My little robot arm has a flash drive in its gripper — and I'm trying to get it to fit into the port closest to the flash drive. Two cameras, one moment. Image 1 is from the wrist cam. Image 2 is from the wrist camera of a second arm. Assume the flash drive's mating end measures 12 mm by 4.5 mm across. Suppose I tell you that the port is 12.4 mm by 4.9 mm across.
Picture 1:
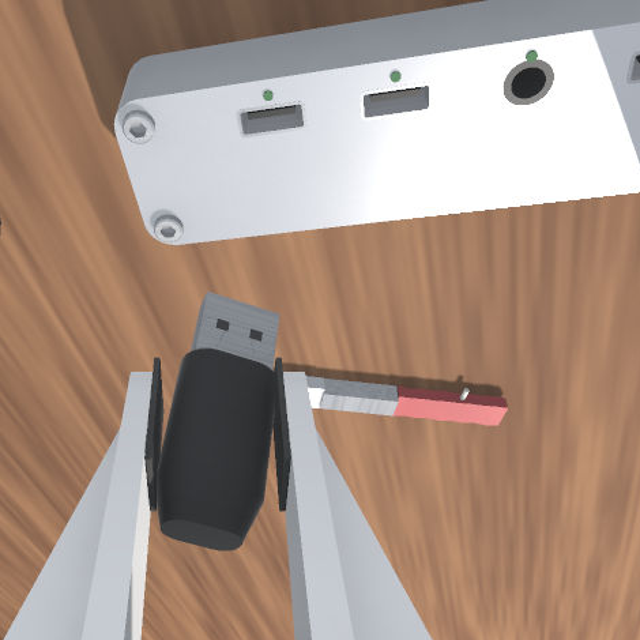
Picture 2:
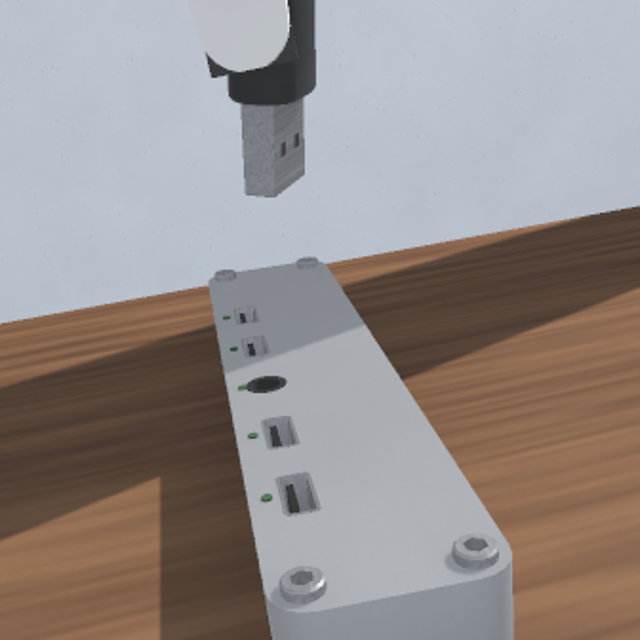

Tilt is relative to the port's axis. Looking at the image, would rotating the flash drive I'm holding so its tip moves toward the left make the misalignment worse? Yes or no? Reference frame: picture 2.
Yes
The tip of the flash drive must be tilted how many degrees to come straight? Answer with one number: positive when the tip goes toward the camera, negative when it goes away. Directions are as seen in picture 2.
+5°
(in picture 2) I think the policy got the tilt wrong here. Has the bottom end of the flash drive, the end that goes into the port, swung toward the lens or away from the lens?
away
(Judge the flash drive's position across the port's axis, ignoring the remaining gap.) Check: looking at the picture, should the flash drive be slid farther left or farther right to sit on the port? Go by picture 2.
Farther left
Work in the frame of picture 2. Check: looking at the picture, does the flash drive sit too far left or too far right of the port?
Too far right
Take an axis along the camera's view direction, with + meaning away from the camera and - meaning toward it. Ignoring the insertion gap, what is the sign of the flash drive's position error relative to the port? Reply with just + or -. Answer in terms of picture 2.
-
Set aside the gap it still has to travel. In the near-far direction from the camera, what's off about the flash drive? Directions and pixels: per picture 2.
It's too near the camera.
